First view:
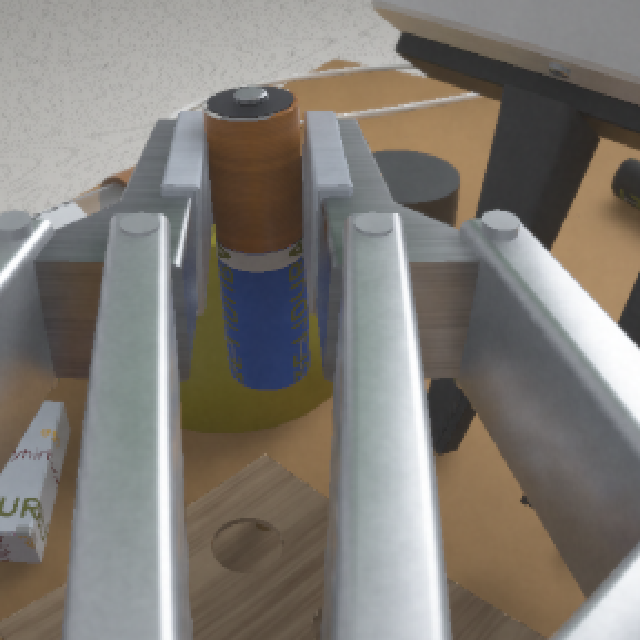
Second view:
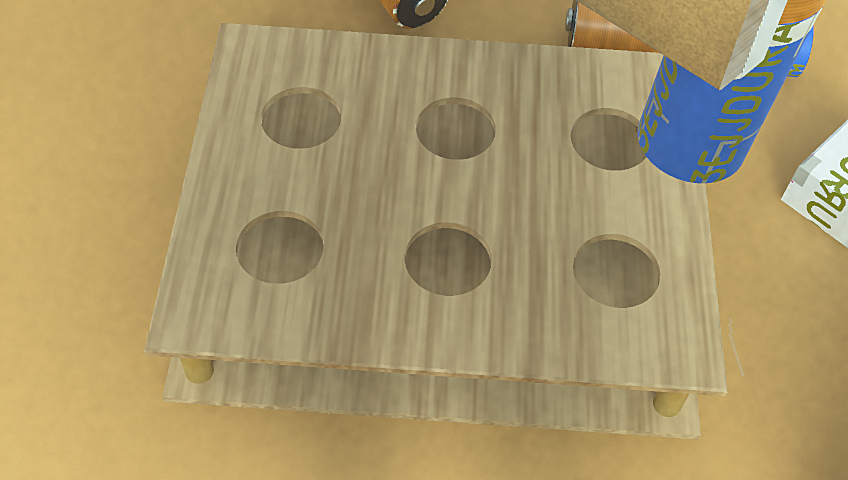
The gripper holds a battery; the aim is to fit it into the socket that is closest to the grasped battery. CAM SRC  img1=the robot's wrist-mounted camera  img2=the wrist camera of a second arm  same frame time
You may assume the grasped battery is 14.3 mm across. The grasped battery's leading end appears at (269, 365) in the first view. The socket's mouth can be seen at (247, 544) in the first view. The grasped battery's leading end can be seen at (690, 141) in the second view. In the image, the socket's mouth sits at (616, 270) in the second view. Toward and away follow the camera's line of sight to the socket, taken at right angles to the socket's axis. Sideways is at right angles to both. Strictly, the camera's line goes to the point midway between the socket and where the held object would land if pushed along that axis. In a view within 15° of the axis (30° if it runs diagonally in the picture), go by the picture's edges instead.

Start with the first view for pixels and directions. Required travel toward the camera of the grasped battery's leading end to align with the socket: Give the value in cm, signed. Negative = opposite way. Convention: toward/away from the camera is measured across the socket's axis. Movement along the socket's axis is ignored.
0.6

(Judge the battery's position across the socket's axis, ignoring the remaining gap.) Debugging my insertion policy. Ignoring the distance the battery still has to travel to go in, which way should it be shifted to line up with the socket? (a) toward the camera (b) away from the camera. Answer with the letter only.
a

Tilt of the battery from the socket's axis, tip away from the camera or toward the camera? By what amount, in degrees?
1 degree toward
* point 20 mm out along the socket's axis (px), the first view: (243, 485)
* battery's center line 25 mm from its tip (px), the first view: (261, 246)
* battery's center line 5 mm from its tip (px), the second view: (701, 116)
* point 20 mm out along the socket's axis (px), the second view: (640, 201)
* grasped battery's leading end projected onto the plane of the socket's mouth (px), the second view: (624, 313)
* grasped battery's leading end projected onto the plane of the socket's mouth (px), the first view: (272, 520)

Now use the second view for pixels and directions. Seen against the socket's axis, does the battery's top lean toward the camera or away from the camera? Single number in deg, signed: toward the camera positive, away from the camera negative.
-2
